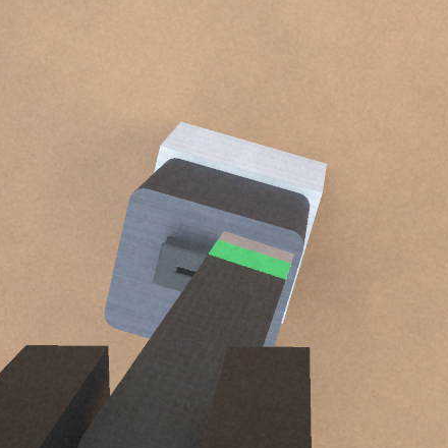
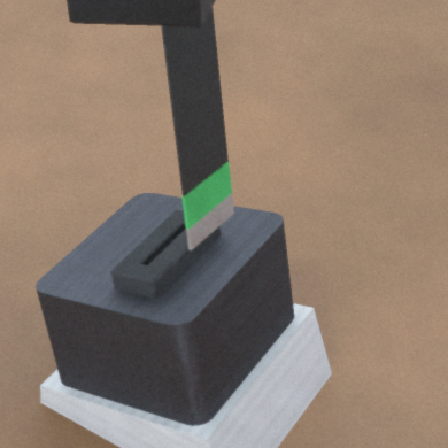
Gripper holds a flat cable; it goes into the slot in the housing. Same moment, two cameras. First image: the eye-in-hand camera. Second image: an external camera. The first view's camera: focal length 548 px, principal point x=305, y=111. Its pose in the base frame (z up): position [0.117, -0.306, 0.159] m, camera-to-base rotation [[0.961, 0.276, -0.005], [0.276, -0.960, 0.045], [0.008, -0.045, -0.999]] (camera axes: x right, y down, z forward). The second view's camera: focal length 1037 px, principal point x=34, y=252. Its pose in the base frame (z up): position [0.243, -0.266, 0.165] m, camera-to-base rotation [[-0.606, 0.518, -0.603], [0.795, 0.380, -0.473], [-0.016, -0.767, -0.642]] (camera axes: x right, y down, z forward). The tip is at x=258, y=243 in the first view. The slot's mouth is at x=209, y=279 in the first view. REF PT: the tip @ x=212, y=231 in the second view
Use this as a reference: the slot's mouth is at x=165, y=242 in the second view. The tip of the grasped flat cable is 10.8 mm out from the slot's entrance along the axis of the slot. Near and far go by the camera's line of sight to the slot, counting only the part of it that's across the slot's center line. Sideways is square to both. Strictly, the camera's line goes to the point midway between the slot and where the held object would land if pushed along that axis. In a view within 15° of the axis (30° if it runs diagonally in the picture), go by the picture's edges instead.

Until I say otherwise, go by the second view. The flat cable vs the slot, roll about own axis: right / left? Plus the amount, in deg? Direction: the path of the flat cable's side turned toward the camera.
0.1° left
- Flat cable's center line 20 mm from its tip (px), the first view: x=231, y=297
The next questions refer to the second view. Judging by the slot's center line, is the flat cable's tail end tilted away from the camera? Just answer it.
Yes
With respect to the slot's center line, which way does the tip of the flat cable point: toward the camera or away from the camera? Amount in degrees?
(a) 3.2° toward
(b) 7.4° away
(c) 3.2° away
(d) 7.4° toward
a
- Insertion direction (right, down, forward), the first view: [0.06, -0.20, 0.98]
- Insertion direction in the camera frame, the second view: [0.22, 0.84, 0.50]
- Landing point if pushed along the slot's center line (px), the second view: x=220, y=283
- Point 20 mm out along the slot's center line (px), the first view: x=183, y=334
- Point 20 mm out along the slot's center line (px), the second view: x=148, y=150
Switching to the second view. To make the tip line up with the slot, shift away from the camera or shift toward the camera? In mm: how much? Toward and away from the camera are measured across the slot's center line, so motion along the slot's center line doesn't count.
17 mm away
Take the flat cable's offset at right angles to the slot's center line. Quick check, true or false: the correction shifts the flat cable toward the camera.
False
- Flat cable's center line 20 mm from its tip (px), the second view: x=199, y=122
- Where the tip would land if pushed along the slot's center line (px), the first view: x=266, y=221
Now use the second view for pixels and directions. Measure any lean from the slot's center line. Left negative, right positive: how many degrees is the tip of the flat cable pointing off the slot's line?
-2.3°
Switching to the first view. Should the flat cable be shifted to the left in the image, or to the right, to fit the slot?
It should be shifted to the left.
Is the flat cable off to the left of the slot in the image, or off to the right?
It's off to the right.
